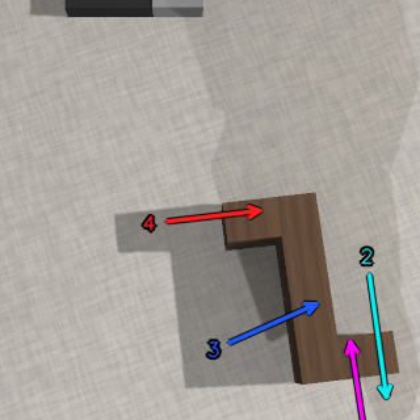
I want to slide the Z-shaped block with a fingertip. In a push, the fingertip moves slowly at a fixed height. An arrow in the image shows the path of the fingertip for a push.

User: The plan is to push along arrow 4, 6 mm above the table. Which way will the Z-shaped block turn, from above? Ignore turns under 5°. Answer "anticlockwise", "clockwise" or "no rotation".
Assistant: clockwise
